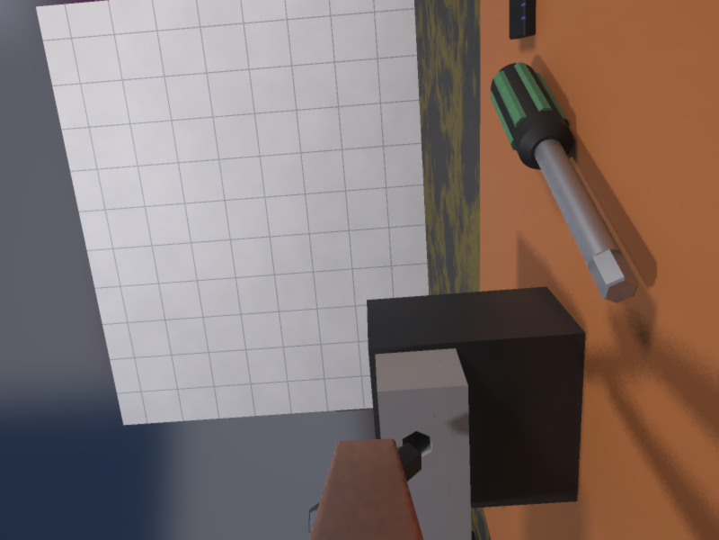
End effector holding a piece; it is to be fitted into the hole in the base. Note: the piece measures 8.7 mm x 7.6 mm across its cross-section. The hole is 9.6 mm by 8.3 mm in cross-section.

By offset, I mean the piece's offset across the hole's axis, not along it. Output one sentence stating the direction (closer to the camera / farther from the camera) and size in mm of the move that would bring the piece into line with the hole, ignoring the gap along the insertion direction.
Move it 3.6 mm farther from the camera.

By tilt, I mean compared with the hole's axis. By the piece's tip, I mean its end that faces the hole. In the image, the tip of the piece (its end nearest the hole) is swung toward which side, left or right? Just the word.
right

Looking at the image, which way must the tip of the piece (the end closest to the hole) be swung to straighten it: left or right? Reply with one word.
left

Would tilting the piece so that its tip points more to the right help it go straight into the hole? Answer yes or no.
no

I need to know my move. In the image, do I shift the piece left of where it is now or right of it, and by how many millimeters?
Right of it, 2.8 mm

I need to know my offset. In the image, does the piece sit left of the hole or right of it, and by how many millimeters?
Left of it, 2.8 mm

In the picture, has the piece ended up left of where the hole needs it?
Yes

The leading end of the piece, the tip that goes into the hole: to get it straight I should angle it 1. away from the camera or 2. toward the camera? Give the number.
2
